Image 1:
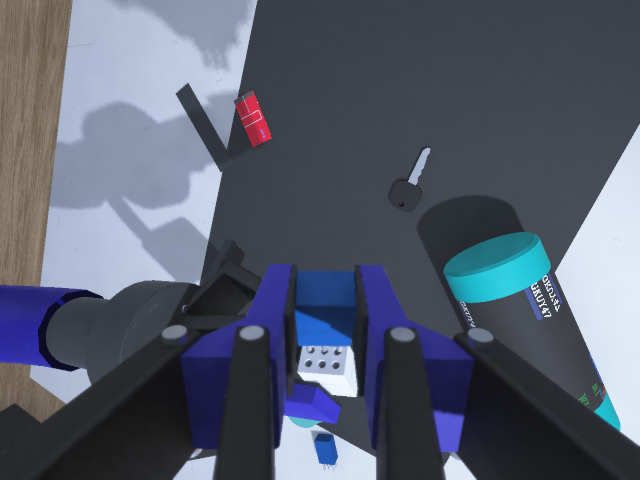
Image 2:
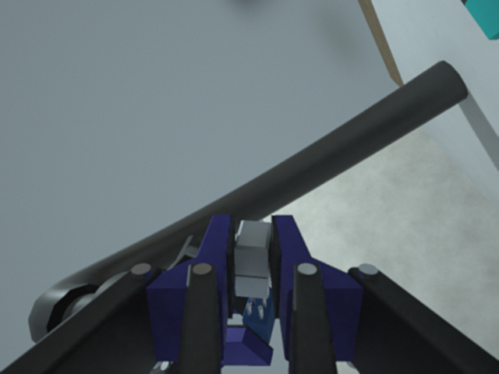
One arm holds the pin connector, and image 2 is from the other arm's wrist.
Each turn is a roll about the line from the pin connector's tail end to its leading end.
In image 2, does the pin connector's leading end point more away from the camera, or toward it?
Toward
